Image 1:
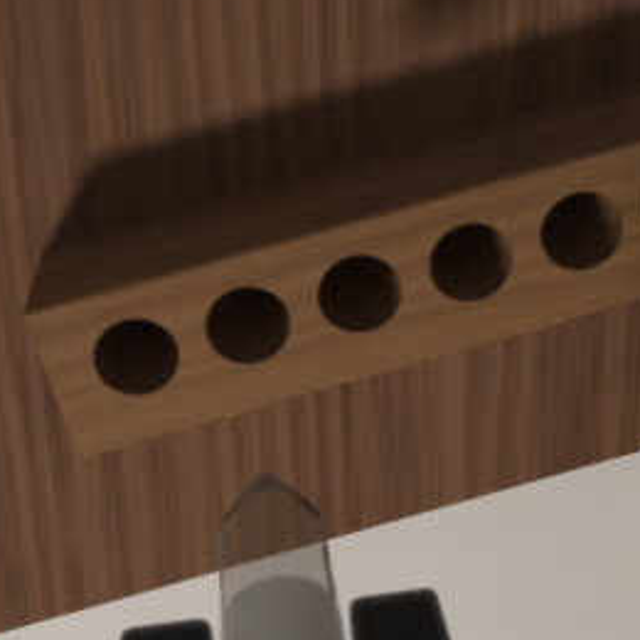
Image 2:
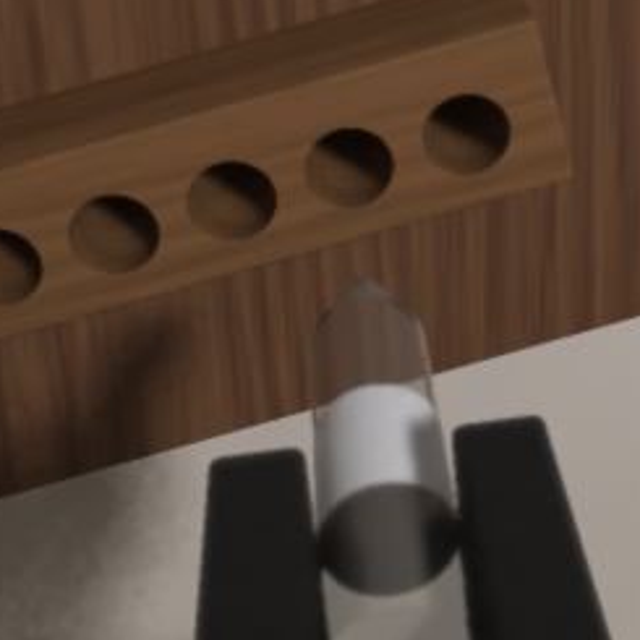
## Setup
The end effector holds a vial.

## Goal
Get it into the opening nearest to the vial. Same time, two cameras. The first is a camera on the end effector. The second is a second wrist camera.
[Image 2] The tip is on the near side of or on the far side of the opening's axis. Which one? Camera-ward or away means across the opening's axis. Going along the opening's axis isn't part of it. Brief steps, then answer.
Image 2: tip at (361, 288), opening at (349, 168)
Image 1: tip at (265, 482), opening at (248, 325)
Let g be the gap along the axis, d the offset away from image 2's camera, and s the offset to the right in image 2
s ≈ -0.1 mm
In image 2 it looks 13.8 mm out along the axis: 0.46 g + 0.89 d = 13.8
In image 1 it looks 19.2 mm out along the axis: 0.44 g - 0.9 d = 19.2
Solving: g = 36.6 mm, d = -3.4 mm
So: Near side
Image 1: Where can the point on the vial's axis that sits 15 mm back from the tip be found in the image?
(274, 558)
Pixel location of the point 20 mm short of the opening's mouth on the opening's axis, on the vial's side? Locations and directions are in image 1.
(255, 390)
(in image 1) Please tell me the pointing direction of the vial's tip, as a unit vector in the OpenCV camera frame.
[-0.10, -0.33, 0.94]
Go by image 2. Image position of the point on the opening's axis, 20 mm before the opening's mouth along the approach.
(357, 239)
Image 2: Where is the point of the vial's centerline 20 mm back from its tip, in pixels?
(373, 399)
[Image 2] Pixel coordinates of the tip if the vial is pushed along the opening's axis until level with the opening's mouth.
(346, 146)
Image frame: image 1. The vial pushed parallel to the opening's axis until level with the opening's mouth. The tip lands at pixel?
(251, 346)
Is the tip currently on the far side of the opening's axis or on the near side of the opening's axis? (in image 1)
Far side
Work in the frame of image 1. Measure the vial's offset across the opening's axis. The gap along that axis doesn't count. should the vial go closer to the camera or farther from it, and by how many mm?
closer to the camera, 3.5 mm
